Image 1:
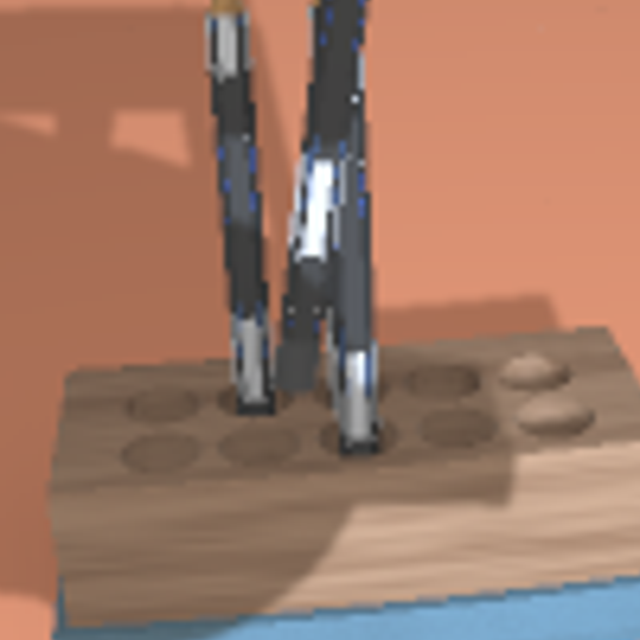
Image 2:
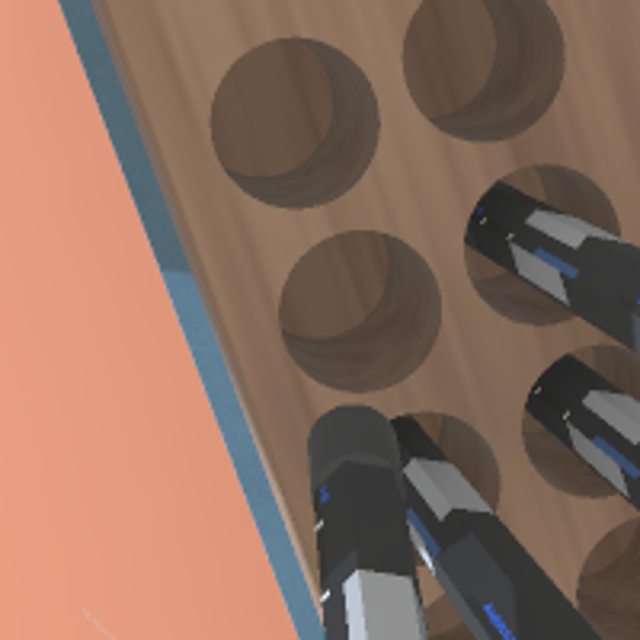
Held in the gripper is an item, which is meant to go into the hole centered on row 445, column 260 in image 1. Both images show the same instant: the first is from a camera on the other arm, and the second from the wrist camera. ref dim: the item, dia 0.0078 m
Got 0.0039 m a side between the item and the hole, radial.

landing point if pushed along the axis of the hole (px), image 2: (325, 401)
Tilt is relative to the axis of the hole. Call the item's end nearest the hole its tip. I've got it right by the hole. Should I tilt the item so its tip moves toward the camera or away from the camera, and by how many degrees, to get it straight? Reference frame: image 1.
Tip toward the camera, 9°
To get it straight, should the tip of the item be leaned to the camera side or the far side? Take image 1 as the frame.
Lean it 9° to the camera side.
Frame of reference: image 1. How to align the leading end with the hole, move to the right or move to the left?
left
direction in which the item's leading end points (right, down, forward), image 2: [-0.13, -0.42, 0.90]
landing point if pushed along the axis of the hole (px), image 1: (299, 458)
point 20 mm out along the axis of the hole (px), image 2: (401, 354)
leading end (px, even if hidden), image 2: (351, 439)
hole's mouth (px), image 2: (361, 312)
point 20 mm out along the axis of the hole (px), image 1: (252, 350)
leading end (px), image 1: (293, 384)
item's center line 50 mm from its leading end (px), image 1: (326, 138)
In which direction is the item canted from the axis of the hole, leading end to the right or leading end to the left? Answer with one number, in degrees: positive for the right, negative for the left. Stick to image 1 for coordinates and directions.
-9
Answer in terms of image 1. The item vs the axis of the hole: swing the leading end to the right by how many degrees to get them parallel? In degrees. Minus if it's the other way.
9
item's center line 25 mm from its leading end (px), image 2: (370, 581)
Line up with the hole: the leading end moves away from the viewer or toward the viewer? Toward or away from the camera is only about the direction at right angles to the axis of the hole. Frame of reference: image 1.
away
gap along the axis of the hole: 15 mm
